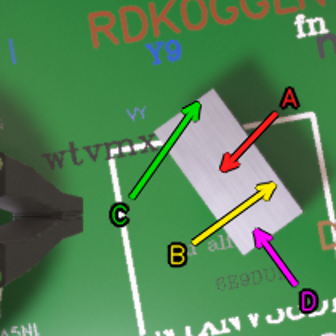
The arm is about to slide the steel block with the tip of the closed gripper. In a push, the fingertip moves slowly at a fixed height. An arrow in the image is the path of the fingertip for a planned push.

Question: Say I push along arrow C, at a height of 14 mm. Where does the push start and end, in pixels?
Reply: From (132, 196) to (197, 104)

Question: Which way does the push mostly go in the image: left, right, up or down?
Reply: up

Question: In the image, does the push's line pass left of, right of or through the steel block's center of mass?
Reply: Left of it

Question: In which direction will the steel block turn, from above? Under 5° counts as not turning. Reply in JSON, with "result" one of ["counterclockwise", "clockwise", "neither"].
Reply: {"result": "clockwise"}
